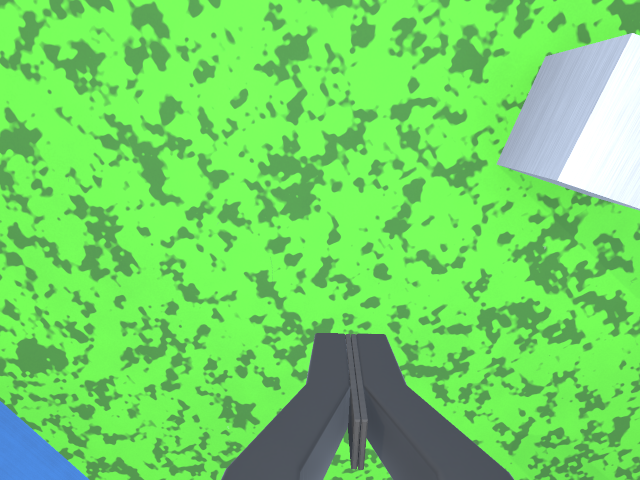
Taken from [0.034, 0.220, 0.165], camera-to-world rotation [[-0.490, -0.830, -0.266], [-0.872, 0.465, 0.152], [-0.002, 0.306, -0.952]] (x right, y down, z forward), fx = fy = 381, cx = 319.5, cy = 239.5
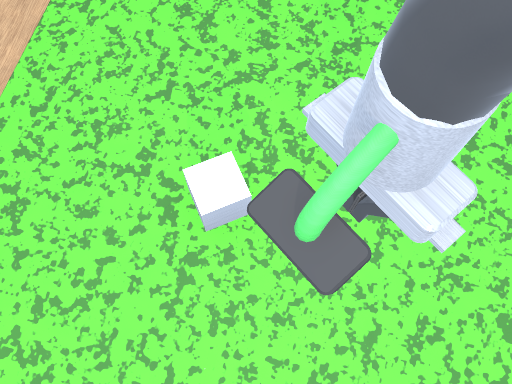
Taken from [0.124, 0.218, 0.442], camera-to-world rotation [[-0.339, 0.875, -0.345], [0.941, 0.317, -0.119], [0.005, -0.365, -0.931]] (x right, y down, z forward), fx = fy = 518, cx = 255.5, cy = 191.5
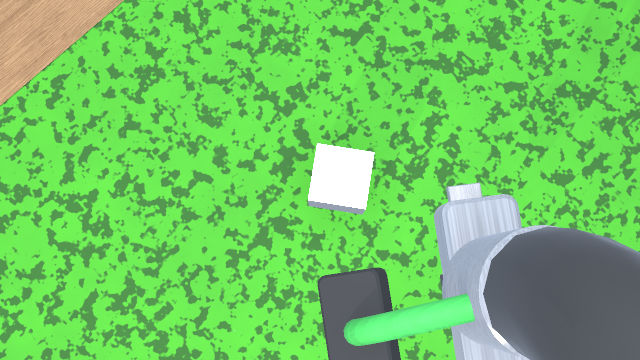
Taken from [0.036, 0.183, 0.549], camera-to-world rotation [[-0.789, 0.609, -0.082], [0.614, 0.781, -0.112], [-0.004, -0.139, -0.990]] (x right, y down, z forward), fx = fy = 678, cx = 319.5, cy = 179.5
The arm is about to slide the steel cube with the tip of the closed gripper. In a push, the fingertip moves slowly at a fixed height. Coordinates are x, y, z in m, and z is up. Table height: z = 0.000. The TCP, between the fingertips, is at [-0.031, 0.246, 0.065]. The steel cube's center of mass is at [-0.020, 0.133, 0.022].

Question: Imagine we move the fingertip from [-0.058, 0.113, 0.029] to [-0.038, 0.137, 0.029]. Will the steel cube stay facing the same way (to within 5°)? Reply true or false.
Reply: false
